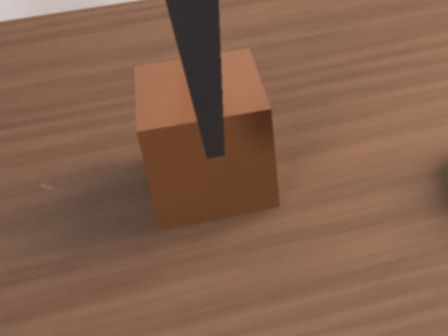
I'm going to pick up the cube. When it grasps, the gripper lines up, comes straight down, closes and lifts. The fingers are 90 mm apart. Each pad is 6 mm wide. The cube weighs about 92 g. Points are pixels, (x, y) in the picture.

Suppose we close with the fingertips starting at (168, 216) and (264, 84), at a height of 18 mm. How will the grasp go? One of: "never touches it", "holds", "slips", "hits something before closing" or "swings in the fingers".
holds
